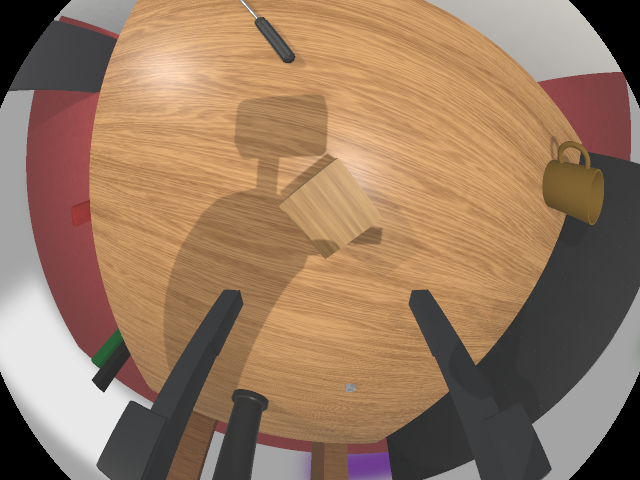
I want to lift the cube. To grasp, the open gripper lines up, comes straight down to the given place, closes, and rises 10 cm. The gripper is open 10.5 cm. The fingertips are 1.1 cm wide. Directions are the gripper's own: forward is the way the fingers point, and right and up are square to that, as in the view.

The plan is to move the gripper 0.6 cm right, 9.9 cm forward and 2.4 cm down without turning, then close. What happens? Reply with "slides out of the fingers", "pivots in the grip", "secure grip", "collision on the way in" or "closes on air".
closes on air

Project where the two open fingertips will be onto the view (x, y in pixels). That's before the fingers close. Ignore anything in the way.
(282, 260) and (380, 260)
